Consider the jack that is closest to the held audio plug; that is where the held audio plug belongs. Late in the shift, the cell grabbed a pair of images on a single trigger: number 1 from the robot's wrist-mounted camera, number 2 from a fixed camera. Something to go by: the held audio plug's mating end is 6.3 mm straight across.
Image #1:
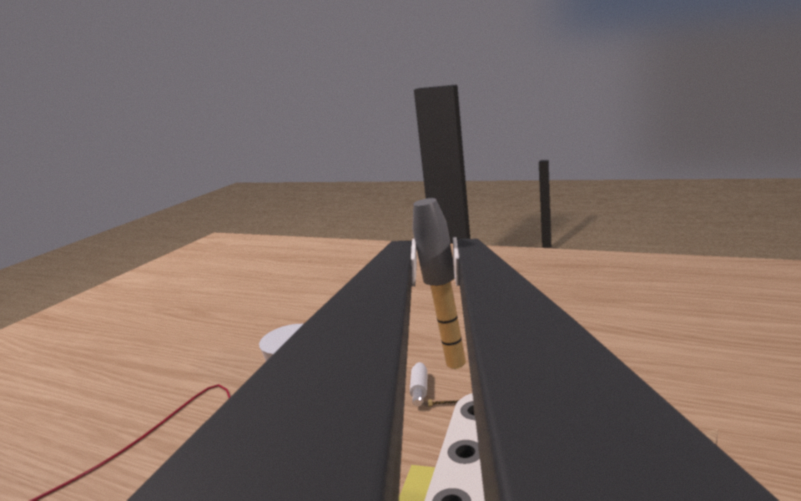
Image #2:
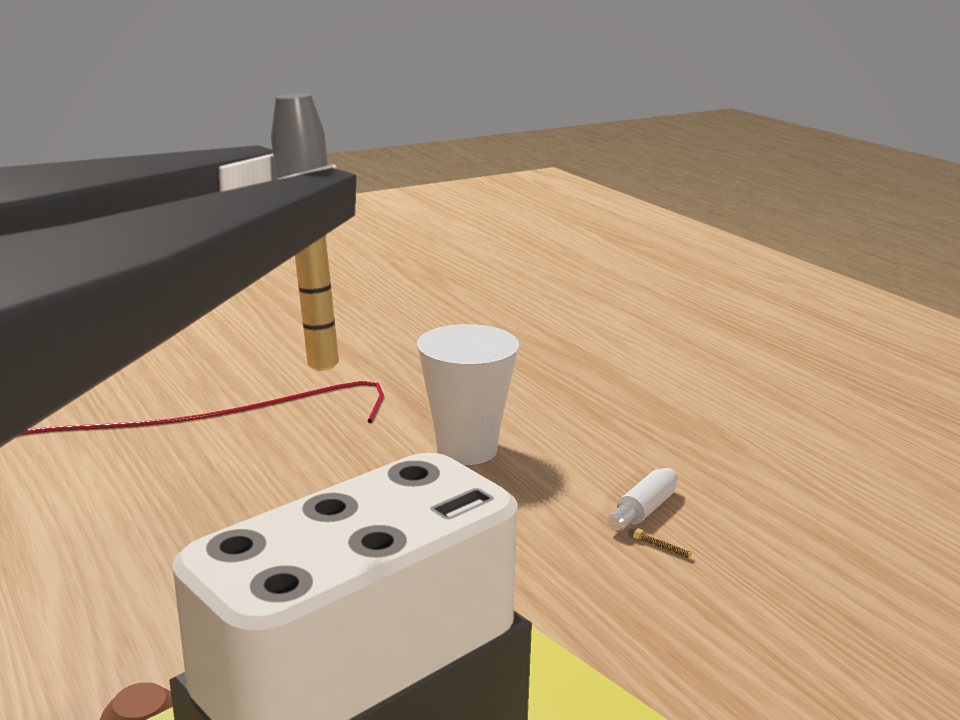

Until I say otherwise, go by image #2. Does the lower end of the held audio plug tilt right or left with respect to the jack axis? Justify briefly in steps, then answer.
Lower end at [323, 366]
50 mm back along its center line: [295, 116]
If it were straight, that would be at [312, 117]
The difference has a component of 16.7 px left
At about 5.5 px/mm, that's 16.7 / 5.5 = 3.0 mm
Its top leans asin(3.0 / 50) = 3° that way, so its lower end points right
=> right
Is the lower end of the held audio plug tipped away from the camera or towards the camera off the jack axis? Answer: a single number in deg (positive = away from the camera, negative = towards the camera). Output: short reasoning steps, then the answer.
Lower end at [323, 366]
50 mm back along its center line: [295, 116]
If it were straight, that would be at [312, 117]
The difference has a component of 2.7 px away from the camera
At about 1.07 px/mm, that's 2.7 / 1.07 = 2.5 mm
Its top leans asin(2.5 / 50) = 3° that way, so its lower end points towards the camera
=> -3
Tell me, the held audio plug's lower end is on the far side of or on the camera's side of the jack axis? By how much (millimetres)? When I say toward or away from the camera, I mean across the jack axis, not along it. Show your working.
Image #2: lower end at [323, 366], jack at [330, 507]
Image #1: lower end at [456, 365], jack at [465, 451]
Let g be the gap along the axis, d the offset away from image #2's camera, and s the offset to the right in image #2
s ≈ 0.0 mm
In image #2 it looks 28.1 mm out along the axis: 0.85 g + 0.52 d = 28.1
In image #1 it looks 0.0 mm across the axis (right is positive): -0.68 d + 0.73 s = 0.0
Solving: g = 33.1 mm, d = 0.0 mm
=> 0.0 mm
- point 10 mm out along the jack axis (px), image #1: [462, 426]
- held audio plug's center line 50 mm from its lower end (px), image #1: [427, 214]
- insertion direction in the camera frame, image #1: [0.12, 0.94, 0.33]
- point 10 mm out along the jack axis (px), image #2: [328, 466]
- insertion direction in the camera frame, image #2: [-0.02, 0.92, 0.40]
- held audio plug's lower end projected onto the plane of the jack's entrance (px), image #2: [330, 507]
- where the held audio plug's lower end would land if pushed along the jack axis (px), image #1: [465, 451]
